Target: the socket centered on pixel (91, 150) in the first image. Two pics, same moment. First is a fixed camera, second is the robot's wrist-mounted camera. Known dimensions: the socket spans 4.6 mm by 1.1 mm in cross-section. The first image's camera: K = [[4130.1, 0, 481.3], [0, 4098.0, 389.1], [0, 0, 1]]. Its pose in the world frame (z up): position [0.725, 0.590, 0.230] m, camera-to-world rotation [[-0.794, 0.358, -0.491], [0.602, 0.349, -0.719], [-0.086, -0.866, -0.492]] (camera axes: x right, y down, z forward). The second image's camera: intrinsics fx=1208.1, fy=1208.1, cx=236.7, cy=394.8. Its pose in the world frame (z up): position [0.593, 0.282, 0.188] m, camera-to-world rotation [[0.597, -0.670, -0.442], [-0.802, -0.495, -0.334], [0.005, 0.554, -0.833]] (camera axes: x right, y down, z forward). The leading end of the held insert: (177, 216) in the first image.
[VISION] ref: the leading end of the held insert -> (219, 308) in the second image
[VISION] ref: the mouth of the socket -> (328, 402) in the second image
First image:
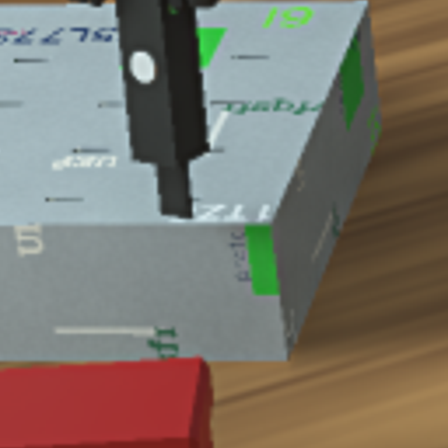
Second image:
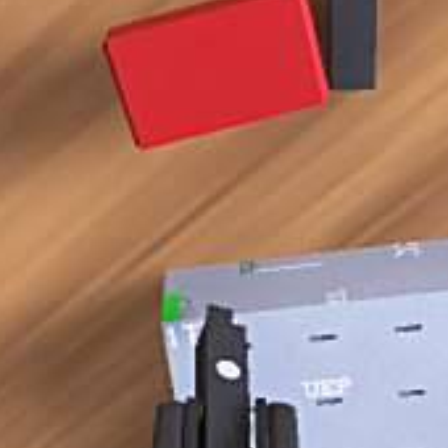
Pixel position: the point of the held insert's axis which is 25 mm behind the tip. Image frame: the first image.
(155, 5)
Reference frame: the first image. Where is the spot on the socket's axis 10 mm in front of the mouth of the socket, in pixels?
(80, 74)
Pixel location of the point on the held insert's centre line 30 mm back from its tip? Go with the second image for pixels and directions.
(222, 436)
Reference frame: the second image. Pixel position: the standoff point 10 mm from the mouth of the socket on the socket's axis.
(332, 436)
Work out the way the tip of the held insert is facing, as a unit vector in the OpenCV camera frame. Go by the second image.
[-0.02, -0.66, 0.76]
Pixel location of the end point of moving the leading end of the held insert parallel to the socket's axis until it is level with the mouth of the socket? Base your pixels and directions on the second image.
(219, 300)
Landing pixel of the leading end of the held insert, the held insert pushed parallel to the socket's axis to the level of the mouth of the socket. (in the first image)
(179, 235)
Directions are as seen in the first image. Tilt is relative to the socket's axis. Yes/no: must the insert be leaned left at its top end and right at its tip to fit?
yes
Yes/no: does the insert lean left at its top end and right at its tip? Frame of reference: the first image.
no
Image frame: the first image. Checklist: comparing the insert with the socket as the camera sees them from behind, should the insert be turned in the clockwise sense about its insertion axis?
No
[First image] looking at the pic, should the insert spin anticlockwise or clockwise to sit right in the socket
anticlockwise
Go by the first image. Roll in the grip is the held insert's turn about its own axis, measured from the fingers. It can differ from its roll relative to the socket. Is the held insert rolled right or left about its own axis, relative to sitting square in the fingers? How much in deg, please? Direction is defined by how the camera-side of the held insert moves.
Can't tell exactly from this view: somewhere between 35 degrees left and 6 degrees left. I'd look again from closer, or from another side.
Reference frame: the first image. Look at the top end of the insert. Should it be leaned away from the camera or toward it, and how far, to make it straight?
Toward the camera, 7 degrees
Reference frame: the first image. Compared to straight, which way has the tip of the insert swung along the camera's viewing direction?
Toward the camera
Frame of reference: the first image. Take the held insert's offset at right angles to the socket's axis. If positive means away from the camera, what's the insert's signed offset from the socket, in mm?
-25.4 mm
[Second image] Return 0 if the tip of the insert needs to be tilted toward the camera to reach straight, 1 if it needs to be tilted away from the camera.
1
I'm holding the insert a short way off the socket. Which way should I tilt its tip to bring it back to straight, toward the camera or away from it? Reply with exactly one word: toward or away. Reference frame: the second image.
away
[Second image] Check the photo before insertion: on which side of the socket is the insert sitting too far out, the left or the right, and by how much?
The left, 16.9 mm
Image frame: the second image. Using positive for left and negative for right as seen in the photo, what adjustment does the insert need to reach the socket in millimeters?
-16.9 mm
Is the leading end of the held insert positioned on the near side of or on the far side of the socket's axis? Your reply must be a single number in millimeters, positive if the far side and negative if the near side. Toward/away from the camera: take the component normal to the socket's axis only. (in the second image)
-20.9
